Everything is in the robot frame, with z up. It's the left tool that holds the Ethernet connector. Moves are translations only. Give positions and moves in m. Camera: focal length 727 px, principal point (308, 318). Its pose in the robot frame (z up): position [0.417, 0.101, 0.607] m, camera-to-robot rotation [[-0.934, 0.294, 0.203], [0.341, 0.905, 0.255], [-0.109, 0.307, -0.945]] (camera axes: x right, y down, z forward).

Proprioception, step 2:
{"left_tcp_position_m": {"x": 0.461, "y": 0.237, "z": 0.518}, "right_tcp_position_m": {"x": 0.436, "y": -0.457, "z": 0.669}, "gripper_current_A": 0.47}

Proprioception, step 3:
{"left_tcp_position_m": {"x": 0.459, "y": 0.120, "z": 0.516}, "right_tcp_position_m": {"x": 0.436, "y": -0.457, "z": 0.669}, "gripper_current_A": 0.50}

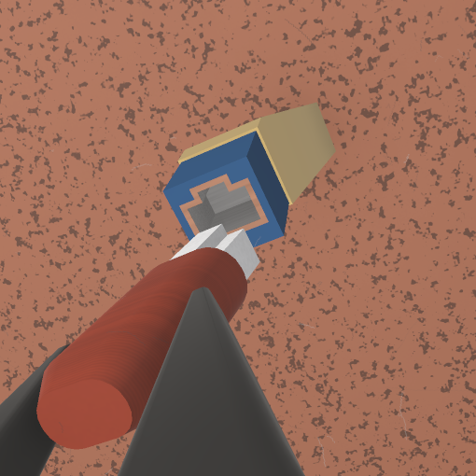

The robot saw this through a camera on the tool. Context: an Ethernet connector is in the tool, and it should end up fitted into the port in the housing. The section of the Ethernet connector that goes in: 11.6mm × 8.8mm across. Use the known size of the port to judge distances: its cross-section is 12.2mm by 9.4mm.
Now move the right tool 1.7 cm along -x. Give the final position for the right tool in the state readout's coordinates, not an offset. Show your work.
Now at {"x": 0.436, "y": -0.457, "z": 0.669}
Move by {"x": -0.017, "y": 0.000, "z": 0.000}
x: 0.436 - 0.017 = 0.419
y: -0.457 + 0.000 = -0.457
z: 0.669 + 0.000 = 0.669
Answer: {"x": 0.419, "y": -0.457, "z": 0.669}
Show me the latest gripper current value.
0.50 A
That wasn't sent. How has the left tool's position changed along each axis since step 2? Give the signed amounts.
{"x": -0.002, "y": -0.117, "z": -0.002}
